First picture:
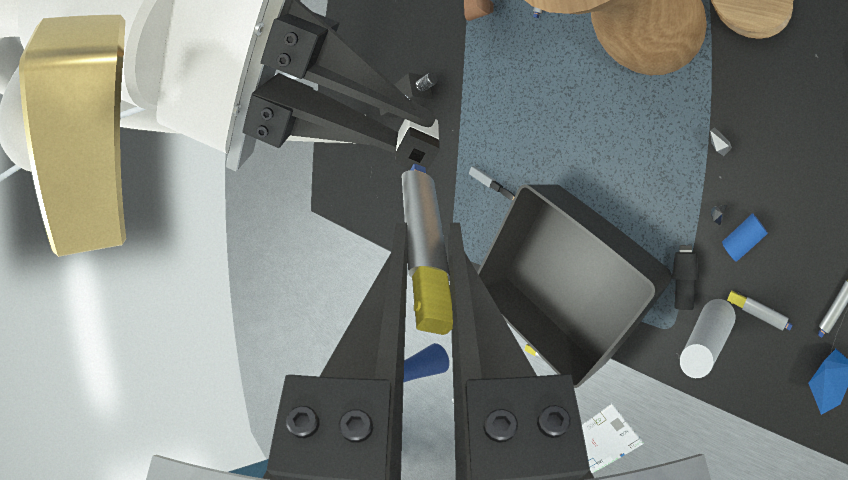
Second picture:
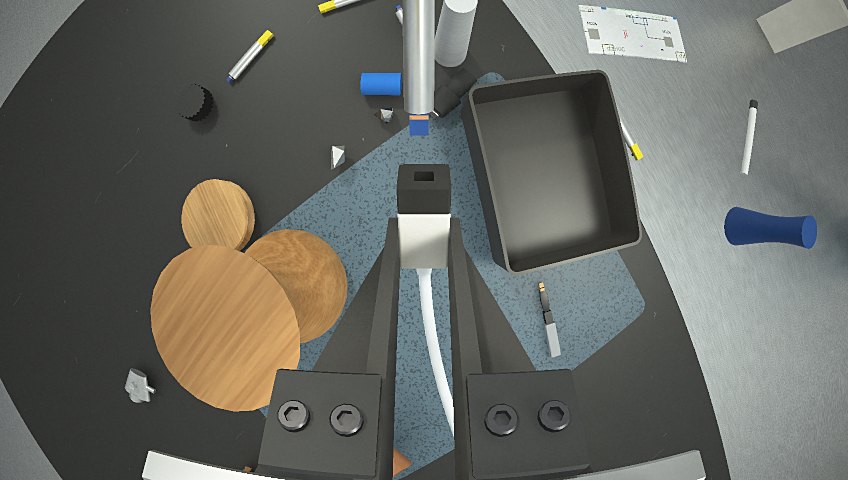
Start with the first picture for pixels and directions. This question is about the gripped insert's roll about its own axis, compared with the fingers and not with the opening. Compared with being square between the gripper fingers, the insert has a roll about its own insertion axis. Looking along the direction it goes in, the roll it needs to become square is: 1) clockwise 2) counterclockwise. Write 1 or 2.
2

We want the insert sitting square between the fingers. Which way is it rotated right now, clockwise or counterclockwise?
Right now it's rotated clockwise, by 27°.

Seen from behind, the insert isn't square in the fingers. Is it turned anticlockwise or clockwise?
clockwise

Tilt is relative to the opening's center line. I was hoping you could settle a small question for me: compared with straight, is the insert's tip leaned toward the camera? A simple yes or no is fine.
Yes

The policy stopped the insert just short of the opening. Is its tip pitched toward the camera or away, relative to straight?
Its tip is pitched toward the camera.

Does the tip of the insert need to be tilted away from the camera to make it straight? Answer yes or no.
yes

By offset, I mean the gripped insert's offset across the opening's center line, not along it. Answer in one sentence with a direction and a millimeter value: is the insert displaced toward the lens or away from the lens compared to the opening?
It is displaced 1.1 mm toward the lens.

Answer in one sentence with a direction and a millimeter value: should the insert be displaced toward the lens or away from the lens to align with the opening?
It should be displaced 1.1 mm away from the lens.

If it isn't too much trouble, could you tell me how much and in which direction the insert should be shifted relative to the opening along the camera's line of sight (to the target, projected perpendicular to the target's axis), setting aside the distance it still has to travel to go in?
1.1 mm away from the camera

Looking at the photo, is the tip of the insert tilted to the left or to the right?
To the left.

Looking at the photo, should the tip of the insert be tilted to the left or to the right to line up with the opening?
To the right.

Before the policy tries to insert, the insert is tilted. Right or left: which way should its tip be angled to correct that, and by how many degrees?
Right, 5 degrees
